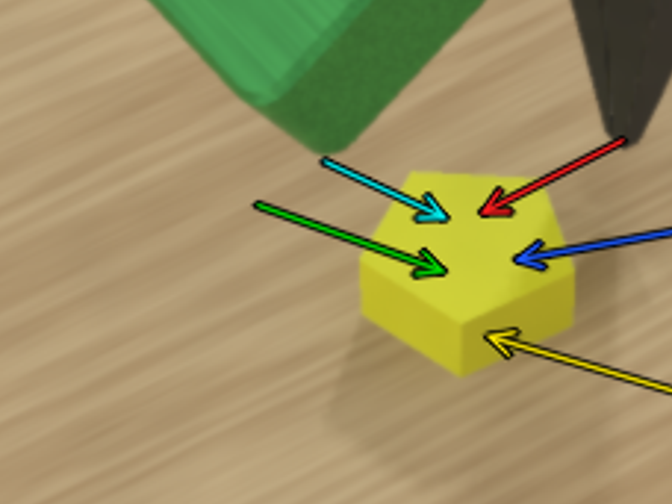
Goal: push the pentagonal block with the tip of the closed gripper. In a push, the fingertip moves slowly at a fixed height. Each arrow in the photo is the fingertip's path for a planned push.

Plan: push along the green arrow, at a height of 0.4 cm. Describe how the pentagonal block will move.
It slides along with almost no turn.
